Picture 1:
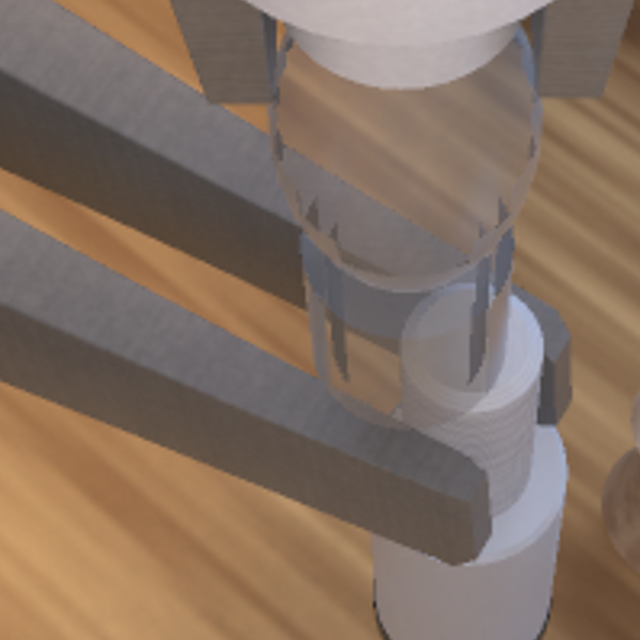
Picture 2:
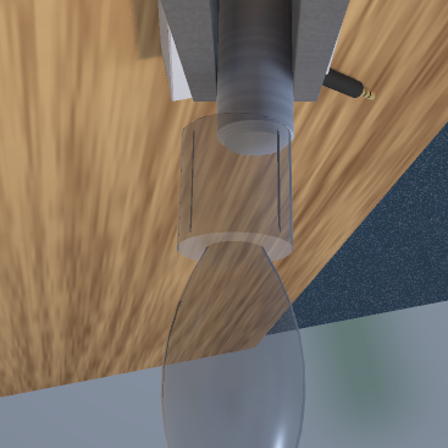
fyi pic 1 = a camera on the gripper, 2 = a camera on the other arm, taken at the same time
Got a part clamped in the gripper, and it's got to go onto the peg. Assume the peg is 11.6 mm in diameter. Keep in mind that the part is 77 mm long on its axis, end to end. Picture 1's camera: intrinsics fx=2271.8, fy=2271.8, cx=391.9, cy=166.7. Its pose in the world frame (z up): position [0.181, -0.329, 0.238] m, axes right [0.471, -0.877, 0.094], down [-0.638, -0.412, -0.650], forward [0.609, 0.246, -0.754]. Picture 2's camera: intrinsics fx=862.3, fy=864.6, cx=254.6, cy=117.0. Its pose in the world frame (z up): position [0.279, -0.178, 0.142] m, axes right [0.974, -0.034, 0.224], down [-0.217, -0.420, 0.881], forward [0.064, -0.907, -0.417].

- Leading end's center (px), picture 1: [409, 340]
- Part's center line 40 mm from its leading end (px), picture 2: [233, 430]
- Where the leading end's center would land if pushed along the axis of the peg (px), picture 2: [236, 132]
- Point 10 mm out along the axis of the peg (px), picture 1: [474, 284]
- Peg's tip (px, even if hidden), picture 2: [255, 143]
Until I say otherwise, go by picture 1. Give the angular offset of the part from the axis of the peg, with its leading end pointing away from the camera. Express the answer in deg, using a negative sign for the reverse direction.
0
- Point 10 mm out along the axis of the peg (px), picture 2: [255, 208]
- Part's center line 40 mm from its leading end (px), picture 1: [404, 78]
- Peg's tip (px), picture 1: [472, 340]
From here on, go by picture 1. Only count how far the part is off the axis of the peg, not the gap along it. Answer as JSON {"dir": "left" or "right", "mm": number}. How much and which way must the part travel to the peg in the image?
{"dir": "right", "mm": 5}
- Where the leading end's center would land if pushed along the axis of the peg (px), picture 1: [409, 342]
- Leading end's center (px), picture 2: [236, 134]
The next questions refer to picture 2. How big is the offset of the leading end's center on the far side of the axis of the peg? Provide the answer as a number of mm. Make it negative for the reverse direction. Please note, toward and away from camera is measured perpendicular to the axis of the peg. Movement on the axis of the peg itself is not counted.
-4
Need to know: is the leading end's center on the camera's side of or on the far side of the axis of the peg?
Camera's side
